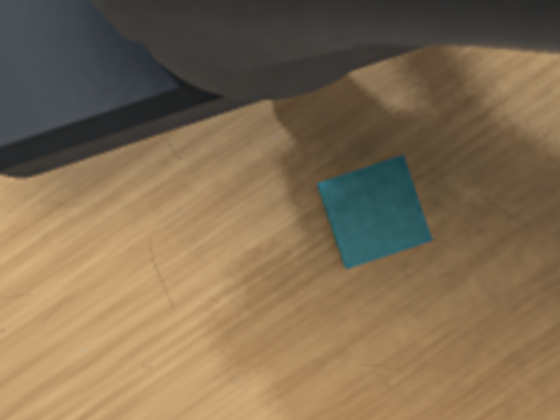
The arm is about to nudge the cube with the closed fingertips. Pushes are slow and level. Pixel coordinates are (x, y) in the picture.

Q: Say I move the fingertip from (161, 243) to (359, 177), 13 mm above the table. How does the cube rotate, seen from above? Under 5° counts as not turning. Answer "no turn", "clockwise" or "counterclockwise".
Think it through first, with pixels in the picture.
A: In the picture, it goes mostly right.
The center of mass is at (373, 212).
The push's line passes above the center of mass.
Pushing right, above the center of mass, turns it clockwise.
Answer: clockwise
